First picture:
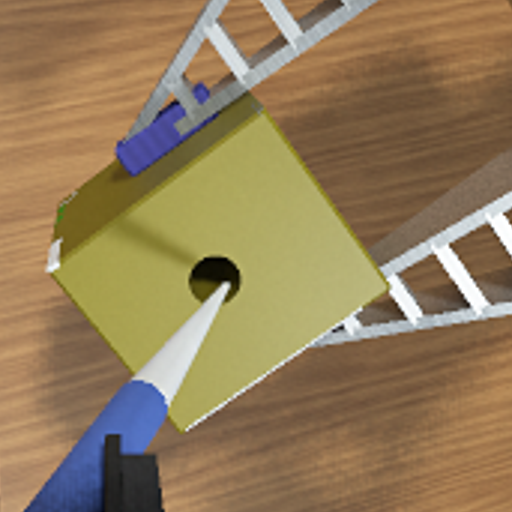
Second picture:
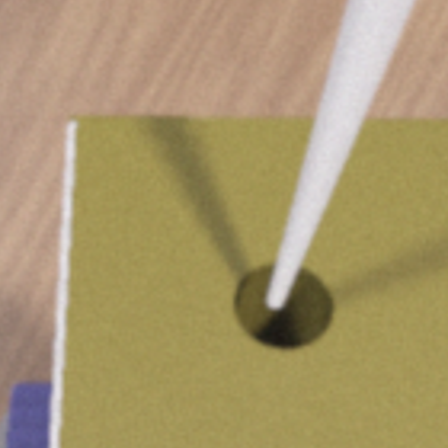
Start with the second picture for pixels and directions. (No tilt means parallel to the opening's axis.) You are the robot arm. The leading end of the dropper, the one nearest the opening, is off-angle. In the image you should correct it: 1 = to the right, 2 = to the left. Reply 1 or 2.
1

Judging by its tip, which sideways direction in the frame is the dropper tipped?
Left

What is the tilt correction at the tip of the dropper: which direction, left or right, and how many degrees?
Right, 6.6°

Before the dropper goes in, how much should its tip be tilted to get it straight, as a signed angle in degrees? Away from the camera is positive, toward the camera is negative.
+16.3°

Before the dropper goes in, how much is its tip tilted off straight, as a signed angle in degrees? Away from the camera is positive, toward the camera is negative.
-16.3°

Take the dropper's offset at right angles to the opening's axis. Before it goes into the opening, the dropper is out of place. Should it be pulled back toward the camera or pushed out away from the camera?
Pushed out

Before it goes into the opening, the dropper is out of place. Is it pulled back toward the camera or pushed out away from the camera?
Pulled back

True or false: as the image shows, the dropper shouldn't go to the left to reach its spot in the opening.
True

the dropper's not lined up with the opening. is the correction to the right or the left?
to the right

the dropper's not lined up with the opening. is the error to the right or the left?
to the left
